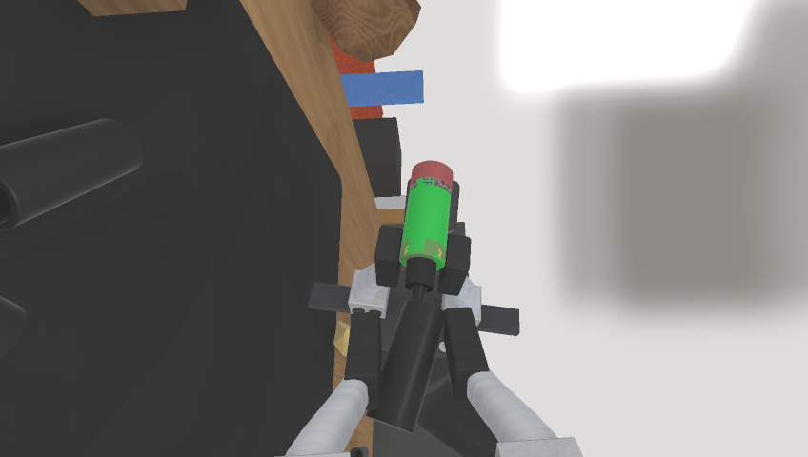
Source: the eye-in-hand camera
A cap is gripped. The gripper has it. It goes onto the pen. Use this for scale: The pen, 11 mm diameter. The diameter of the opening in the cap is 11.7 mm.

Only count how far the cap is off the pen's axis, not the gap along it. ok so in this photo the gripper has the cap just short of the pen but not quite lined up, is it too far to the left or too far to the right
too far to the right
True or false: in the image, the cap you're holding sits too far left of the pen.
False
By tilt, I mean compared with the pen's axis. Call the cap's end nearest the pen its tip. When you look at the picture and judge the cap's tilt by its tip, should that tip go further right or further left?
The tip should go further left.
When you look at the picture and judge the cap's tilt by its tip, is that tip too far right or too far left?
The tip is too far right.
